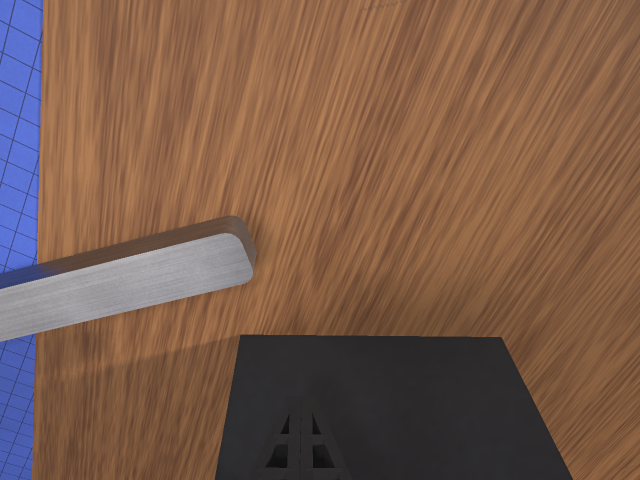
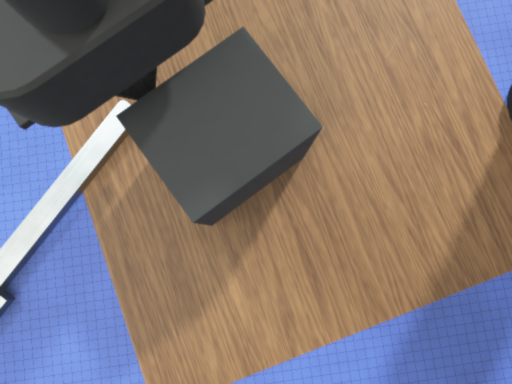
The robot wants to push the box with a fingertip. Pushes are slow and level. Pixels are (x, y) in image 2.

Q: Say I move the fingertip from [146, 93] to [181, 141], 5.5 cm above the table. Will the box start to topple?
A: No
